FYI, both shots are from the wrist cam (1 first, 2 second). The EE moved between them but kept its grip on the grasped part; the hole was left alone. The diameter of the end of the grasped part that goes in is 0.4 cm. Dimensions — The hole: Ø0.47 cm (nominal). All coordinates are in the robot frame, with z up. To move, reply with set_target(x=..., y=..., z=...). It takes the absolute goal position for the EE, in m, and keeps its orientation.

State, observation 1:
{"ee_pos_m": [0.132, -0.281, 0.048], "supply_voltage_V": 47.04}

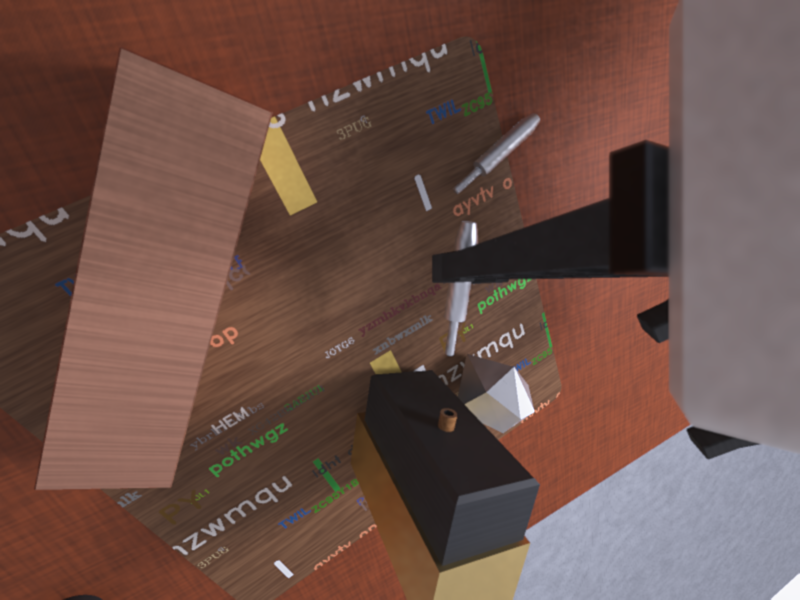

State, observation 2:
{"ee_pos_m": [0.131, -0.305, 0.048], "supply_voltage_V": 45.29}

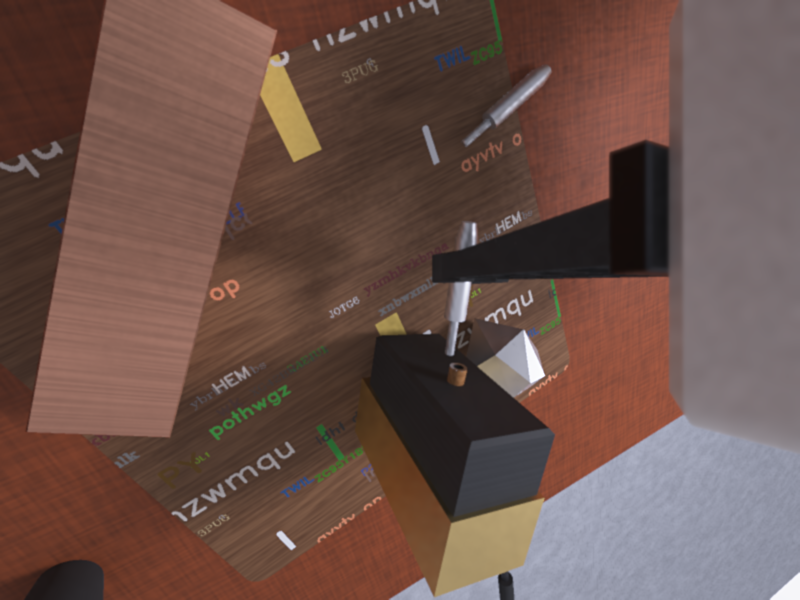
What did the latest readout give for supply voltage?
45.29 V

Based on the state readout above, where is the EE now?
[0.131, -0.305, 0.048]

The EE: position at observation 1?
[0.132, -0.281, 0.048]
